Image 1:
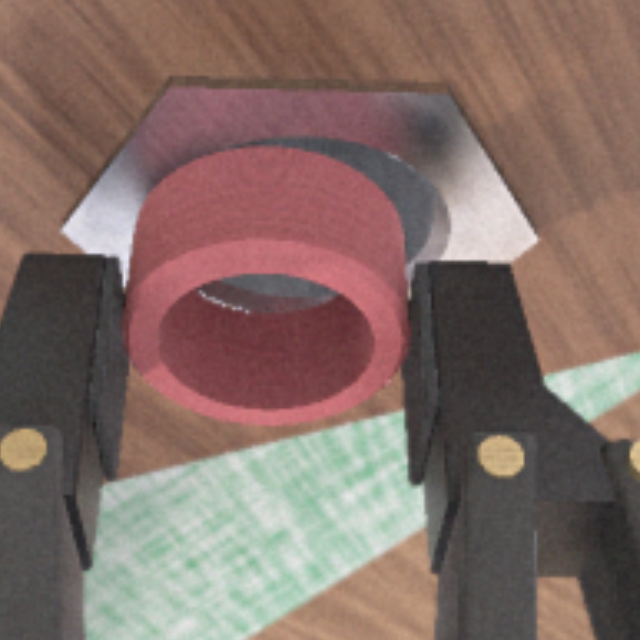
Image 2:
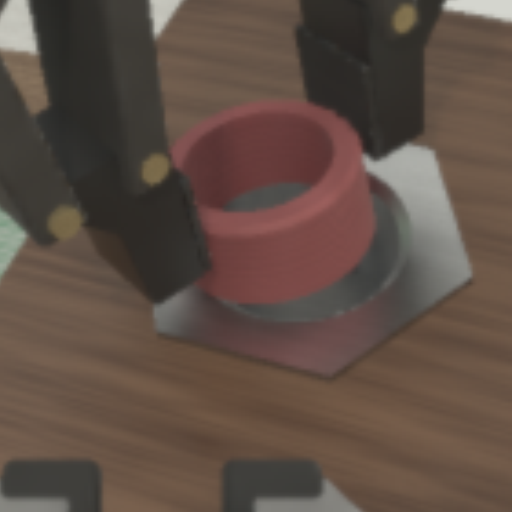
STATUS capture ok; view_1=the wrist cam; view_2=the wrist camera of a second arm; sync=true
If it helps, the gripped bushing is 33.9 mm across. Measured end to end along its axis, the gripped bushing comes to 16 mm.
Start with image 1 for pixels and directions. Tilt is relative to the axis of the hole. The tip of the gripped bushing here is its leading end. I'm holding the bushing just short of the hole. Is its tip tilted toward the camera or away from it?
Away from the camera.
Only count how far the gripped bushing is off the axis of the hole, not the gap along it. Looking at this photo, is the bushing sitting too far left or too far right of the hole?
It's sitting too far left.
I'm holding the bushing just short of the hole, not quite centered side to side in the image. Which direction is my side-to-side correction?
Rightward.
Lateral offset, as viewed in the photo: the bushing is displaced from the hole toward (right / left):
Left
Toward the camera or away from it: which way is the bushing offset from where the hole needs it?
Toward
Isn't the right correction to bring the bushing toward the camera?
No
